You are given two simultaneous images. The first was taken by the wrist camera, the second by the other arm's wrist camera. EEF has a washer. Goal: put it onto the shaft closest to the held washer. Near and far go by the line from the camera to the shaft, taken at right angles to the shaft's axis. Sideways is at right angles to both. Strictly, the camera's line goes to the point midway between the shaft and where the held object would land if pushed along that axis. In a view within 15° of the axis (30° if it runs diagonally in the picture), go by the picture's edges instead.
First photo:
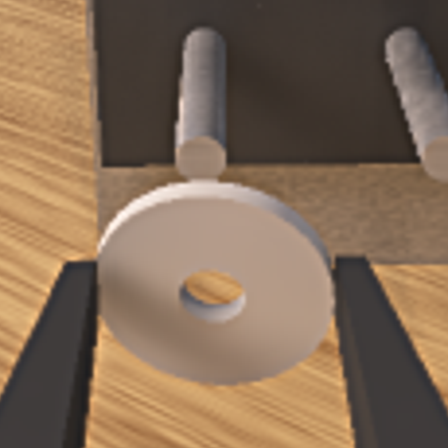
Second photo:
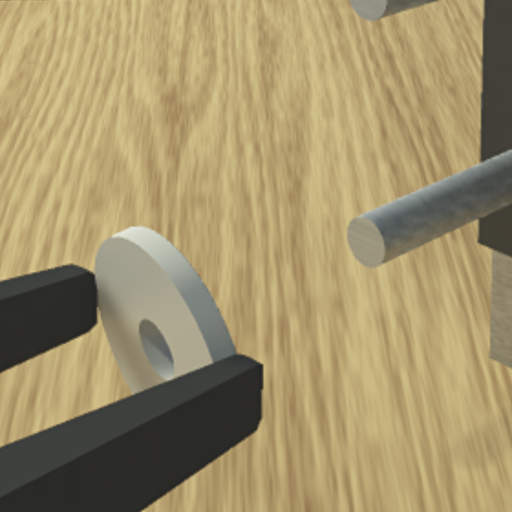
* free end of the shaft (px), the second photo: [365, 242]

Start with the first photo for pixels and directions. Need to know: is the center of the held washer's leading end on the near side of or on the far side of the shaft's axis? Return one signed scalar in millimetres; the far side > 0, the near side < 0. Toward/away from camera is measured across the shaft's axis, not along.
0
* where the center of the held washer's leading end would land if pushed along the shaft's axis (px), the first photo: [216, 158]

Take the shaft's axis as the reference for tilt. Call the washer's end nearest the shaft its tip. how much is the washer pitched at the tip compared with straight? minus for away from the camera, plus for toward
+9°

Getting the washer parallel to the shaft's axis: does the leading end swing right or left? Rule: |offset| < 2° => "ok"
left
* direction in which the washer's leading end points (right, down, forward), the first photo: [0.08, -0.64, 0.76]
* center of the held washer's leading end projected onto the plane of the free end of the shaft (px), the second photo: [377, 246]
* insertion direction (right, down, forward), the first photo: [-0.04, -0.53, 0.85]
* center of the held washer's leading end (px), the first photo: [215, 279]
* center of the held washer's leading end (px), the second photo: [179, 337]
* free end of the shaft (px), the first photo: [200, 159]
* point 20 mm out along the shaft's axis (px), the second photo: [279, 281]
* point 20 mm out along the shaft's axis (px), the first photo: [199, 210]

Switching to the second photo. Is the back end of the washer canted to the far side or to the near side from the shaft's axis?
far side

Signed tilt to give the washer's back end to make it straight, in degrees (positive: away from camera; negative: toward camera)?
-10°

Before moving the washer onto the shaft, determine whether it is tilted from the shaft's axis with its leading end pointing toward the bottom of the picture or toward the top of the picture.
up

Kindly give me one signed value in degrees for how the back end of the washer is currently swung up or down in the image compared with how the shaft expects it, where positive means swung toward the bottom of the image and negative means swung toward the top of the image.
+3°
